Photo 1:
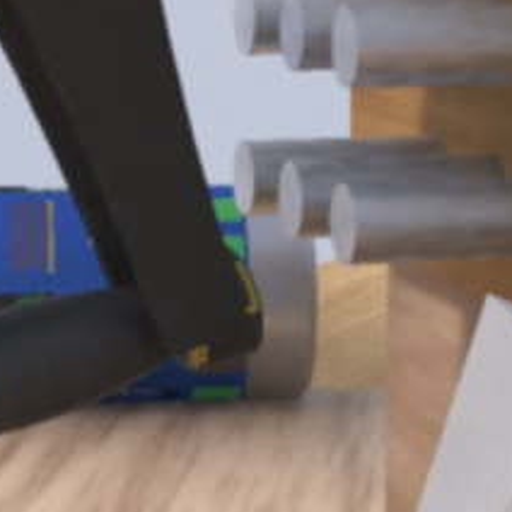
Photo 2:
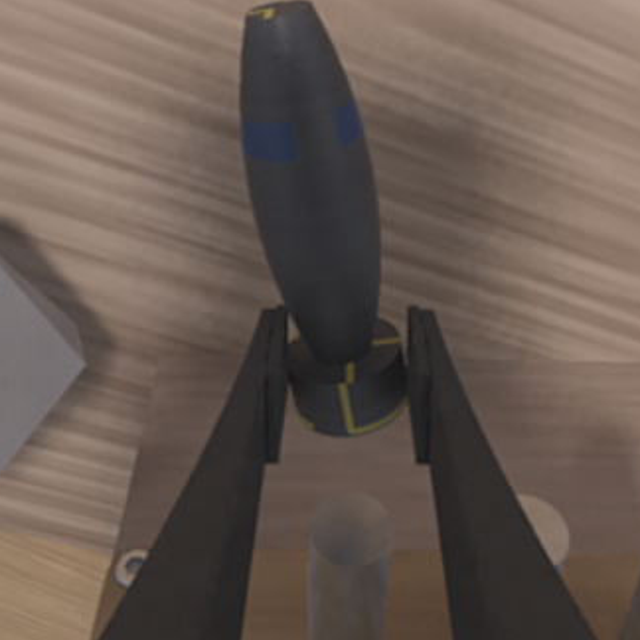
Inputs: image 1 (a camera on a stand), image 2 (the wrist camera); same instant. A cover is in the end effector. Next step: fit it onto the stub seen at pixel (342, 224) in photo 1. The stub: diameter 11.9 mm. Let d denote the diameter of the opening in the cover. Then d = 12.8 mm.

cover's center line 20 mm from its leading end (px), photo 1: [108, 338]
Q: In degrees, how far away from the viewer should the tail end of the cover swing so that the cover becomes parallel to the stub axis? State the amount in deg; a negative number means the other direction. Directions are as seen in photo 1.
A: 9
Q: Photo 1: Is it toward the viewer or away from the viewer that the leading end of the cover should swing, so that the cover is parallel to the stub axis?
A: toward
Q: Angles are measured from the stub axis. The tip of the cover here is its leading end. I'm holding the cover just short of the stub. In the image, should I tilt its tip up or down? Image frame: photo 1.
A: Down
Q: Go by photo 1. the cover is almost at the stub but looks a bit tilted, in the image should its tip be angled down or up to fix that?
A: its tip should be angled down.
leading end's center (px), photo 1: [236, 298]
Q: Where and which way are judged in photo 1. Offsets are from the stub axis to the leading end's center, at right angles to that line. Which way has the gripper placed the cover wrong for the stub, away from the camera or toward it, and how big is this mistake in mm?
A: Away from the camera, 1.4 mm.
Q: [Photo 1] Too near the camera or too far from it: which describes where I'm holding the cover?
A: Too far from it.
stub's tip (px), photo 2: [351, 527]
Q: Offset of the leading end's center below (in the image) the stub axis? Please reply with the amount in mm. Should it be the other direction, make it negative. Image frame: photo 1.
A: 9.8
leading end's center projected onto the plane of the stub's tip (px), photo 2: [349, 468]
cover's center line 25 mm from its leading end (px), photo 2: [323, 246]
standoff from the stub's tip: 15.8 mm
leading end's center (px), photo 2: [352, 399]
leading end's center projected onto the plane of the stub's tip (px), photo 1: [342, 293]
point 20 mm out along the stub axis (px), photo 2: [355, 438]
